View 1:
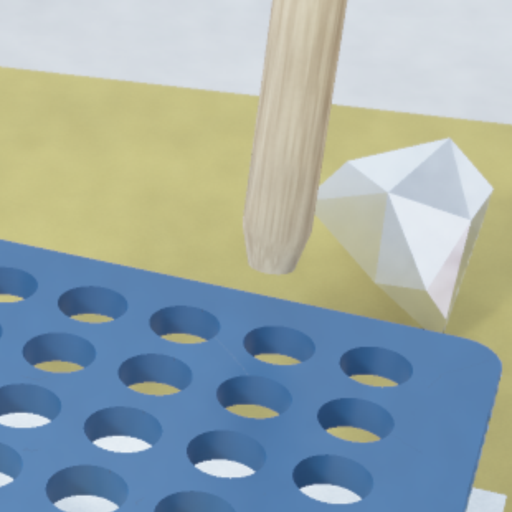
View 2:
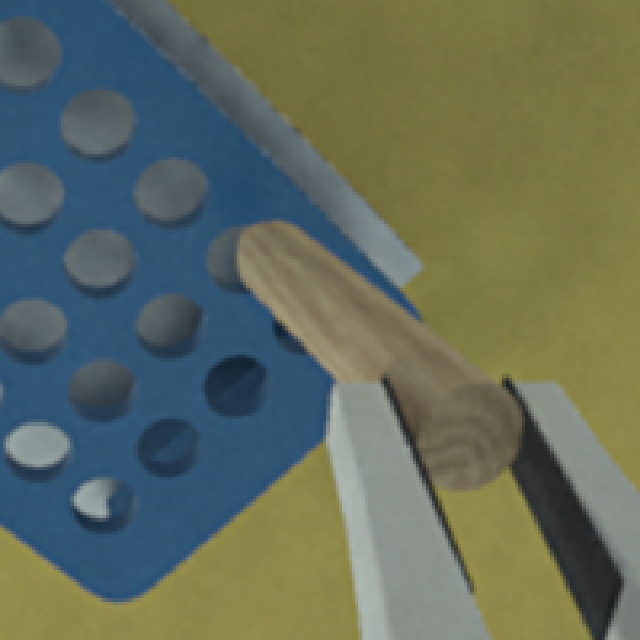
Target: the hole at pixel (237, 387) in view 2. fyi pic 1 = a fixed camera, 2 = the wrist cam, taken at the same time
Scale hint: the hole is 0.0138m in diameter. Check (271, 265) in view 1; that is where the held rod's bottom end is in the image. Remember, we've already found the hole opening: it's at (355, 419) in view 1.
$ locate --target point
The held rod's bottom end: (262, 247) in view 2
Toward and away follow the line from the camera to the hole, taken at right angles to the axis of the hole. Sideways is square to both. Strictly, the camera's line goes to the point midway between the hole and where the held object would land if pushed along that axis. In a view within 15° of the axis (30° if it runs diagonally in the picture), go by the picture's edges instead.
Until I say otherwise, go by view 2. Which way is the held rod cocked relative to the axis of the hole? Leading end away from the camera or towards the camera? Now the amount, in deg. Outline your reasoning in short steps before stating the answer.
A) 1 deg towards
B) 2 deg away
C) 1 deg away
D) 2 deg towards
If it were straight, the held rod would be seen about 23° from end-on
It's seen about 21° from end-on
Its back end leans 23 - 21 = 2° towards the camera, so its leading end points away from the camera
Answer: B
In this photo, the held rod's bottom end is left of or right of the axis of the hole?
Right
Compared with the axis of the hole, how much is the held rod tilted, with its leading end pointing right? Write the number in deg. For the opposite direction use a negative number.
-7
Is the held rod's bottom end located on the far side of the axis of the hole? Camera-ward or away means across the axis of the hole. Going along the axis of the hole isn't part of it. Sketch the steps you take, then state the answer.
View 2: leading end at (262, 247), hole at (237, 387)
View 1: leading end at (271, 265), hole at (355, 419)
Let g be the gap along the axis, d the offset away from view 2's camera, and s the offset to the right in view 2
s ≈ 14.0 mm
In view 2 it looks -21.7 mm out along the axis: 0.47 g + 0.88 d - 0.06 s = -21.7
In view 1 it looks 26.3 mm out along the axis: 0.83 g - 0.28 d + 0.49 s = 26.3
Solving: g = 13.1 mm, d = -30.7 mm
Answer: No
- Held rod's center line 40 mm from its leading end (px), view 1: (301, 58)
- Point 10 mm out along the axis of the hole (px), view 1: (363, 372)
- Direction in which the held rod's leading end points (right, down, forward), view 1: [-0.10, 0.90, 0.43]
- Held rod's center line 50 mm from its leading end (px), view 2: (361, 337)
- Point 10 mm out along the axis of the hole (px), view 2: (245, 410)
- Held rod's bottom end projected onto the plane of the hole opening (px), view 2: (249, 223)
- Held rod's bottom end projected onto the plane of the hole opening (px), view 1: (264, 324)
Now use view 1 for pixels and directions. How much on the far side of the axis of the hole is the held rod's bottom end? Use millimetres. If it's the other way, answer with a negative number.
+28.1
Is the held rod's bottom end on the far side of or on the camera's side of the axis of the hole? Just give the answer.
Far side
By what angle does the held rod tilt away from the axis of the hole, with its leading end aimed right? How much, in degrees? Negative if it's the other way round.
-1
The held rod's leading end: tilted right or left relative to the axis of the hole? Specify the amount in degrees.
Left, 1 deg
